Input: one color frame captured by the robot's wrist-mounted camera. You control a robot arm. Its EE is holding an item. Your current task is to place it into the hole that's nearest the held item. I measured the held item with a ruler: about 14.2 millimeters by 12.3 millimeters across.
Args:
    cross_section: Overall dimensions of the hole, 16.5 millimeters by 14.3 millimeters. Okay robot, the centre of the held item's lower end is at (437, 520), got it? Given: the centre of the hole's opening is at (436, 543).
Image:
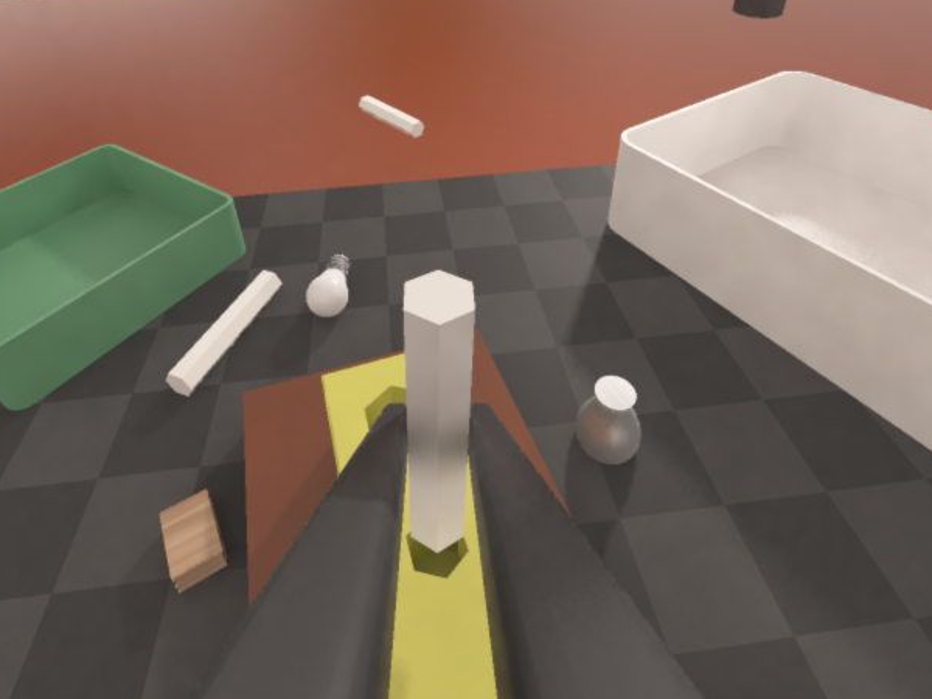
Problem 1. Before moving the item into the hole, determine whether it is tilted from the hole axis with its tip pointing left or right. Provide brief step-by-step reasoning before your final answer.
Tip at (437, 520)
50 mm back along its center line: (438, 374)
If it were straight, that would be at (429, 383)
The difference has a component of 9.7 px right
At about 5.18 px/mm, that's 9.7 / 5.18 = 1.9 mm
Its top leans asin(1.9 / 50) = 2° that way, so its tip points left
Answer: Left

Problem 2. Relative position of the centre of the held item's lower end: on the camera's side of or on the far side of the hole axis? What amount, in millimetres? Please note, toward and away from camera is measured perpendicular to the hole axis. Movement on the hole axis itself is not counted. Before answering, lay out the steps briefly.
Tip at (437, 520), hole at (436, 543)
Gap along the axis ≈ 14.6 mm
Pushed straight in, it lands at (438, 551)
Its miss has a component of 7.6 px towards the camera
Scale that way ≈ 4.33 px/mm
Offset = 7.6 / 4.33 = 1.8 mm
Answer: Camera's side, 1.8 mm

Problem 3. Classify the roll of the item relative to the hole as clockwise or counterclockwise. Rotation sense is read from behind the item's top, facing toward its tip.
Clockwise

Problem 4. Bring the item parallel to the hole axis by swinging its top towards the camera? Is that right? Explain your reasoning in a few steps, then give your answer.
If it were straight, the item would be seen about 27° from end-on
It's seen about 29° from end-on
Its top leans 29 - 27 = 2° away from the camera, so its tip points towards the camera
Answer: Yes
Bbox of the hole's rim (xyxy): [406, 512, 467, 577]
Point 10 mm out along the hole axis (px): (435, 523)
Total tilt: 3°
